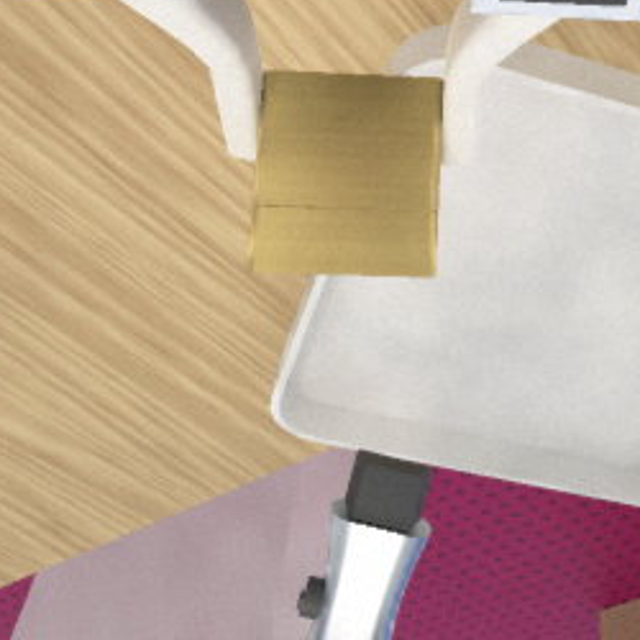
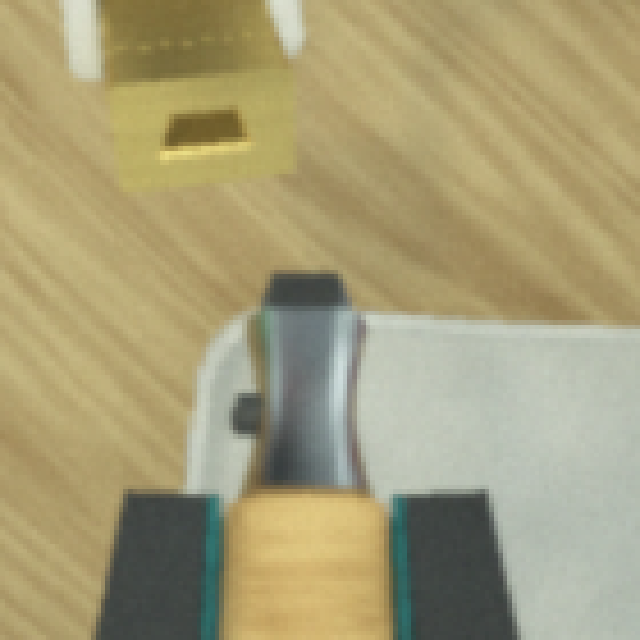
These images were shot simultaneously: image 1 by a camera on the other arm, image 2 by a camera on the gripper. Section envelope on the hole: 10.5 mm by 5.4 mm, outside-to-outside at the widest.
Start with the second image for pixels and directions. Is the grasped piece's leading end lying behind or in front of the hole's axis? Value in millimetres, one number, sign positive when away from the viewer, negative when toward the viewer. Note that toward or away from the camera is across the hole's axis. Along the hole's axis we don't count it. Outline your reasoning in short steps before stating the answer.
The second image: leading end at [305, 285], hole at [205, 132]
The first image: leading end at [395, 463], hole at [346, 273]
Let g be the gap along the axis, d the offset away from the second image's camera, and s the offset to the right in the second image
s ≈ 6.2 mm
In the second image it looks 19.2 mm out along the axis: 0.62 g + 0.79 d - 0.03 s = 19.2
In the first image it looks 23.2 mm out along the axis: 1.0 g - 0.03 d + 0.01 s = 23.2
Solving: g = 23.3 mm, d = 6.2 mm
Final answer: 6.2
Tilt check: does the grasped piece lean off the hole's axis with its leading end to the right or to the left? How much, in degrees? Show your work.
Leading end at [305, 285]
30 mm back along its center line: [306, 522]
If it were straight, that would be at [378, 501]
The difference has a component of 75.2 px to the left
At about 10.97 px/mm, that's 75.2 / 10.97 = 6.9 mm
Its back end leans asin(6.9 / 30) = 13° that way, so its leading end points to the right
Final answer: 13 degrees right
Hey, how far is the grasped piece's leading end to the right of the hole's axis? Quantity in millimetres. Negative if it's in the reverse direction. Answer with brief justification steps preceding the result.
Leading end at [305, 285], hole at [205, 132]
Gap along the axis ≈ 23.3 mm
Pushed straight in, it lands at [264, 157]
Its miss has a component of 50.4 px to the right
Scale that way ≈ 8.13 px/mm
Offset = 50.4 / 8.13 = 6.2 mm
Final answer: 6.2
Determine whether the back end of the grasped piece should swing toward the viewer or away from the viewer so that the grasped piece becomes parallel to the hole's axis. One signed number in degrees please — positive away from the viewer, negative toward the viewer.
-2
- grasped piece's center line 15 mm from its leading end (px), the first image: [363, 587]
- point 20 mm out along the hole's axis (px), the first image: [335, 443]
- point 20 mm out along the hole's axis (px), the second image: [233, 241]
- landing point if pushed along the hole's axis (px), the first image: [404, 273]
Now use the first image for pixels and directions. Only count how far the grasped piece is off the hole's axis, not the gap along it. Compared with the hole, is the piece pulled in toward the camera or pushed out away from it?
Pushed out
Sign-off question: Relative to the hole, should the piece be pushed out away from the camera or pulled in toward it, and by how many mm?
In toward the camera, 4.9 mm
